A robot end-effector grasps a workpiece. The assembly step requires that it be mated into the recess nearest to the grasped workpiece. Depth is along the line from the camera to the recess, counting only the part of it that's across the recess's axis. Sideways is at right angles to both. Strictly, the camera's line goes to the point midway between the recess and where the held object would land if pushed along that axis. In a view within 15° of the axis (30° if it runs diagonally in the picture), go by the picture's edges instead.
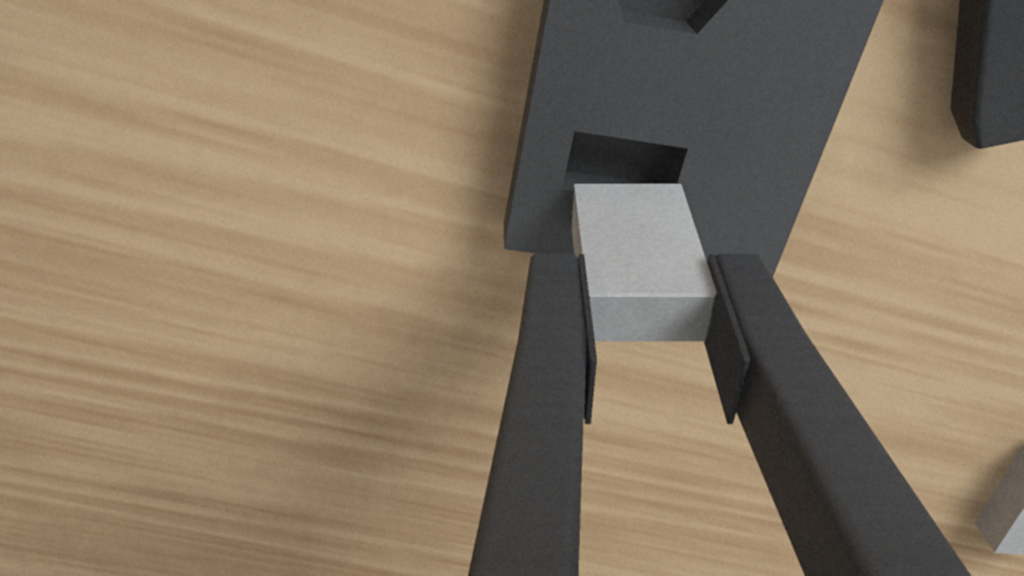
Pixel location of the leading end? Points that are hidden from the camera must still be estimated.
(624, 205)

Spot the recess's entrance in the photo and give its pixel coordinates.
(624, 169)

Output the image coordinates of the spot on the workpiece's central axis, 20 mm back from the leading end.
(638, 270)

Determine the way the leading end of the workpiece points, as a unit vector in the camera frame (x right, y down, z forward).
[0.00, -0.62, 0.78]

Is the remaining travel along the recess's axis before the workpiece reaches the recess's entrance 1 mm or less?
Yes

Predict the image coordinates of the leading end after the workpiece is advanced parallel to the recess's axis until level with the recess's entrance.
(624, 203)

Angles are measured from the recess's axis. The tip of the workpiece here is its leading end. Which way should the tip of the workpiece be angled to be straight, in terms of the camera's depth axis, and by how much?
Away from the camera, 6°

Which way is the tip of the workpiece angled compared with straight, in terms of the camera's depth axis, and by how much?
Toward the camera, 6°

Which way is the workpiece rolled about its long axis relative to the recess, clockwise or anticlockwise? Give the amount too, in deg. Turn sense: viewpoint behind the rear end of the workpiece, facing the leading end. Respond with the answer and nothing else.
Anticlockwise, 10°

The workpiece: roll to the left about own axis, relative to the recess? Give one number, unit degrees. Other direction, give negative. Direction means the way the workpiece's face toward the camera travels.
10

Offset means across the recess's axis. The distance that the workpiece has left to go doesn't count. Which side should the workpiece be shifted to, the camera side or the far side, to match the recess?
The camera side, 6.7 mm.

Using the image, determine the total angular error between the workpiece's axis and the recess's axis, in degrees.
7°
